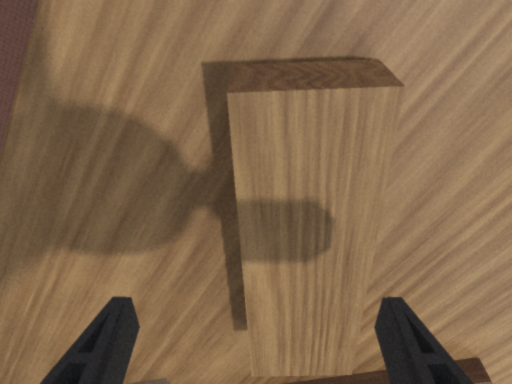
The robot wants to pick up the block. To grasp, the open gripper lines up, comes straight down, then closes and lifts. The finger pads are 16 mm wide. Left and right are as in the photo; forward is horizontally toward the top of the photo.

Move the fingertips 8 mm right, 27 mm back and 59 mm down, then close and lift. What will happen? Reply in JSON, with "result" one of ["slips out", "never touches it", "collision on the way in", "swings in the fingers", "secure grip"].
{"result": "collision on the way in"}

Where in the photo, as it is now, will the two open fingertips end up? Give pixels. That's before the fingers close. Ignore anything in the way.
(190, 251) and (353, 251)
